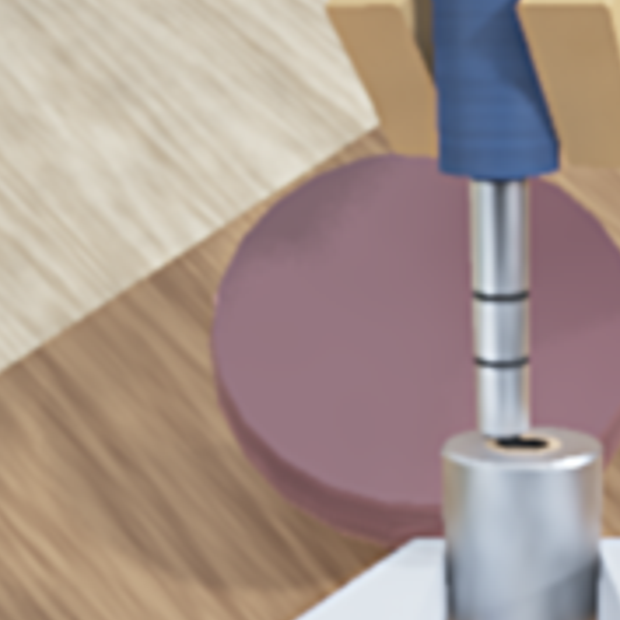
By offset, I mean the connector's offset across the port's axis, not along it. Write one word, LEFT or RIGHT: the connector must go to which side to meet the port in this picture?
RIGHT

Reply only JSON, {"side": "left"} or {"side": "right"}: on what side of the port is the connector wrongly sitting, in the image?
{"side": "left"}

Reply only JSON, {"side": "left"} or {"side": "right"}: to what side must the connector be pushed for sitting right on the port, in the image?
{"side": "right"}

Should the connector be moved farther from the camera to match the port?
No

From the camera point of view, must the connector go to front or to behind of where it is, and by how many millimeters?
To front, 2.6 mm

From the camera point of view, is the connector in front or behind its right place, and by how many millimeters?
Behind, 2.6 mm

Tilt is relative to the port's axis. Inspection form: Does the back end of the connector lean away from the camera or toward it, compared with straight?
The back end leans 7° toward the camera.
